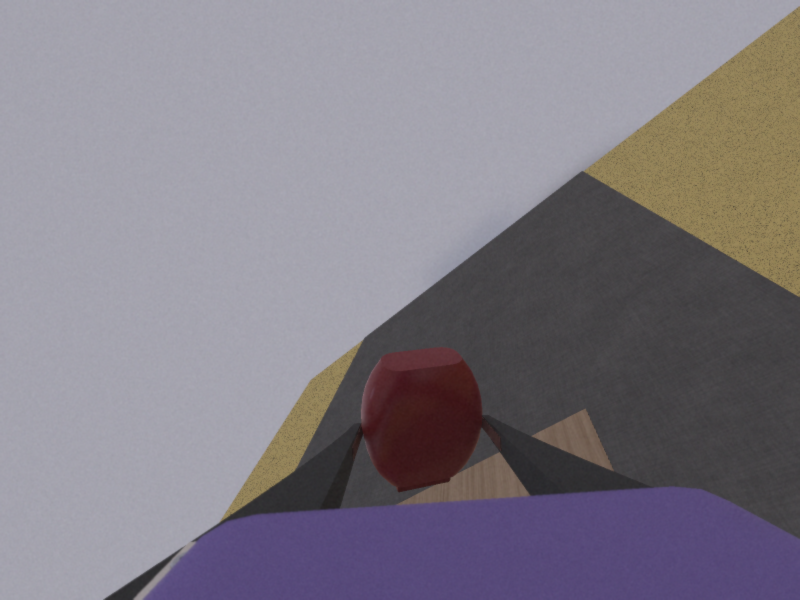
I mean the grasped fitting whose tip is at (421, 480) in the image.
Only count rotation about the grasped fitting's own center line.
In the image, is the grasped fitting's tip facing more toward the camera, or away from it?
Away

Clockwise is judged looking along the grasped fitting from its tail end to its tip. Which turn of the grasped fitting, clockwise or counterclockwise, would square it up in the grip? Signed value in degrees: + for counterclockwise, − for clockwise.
-13
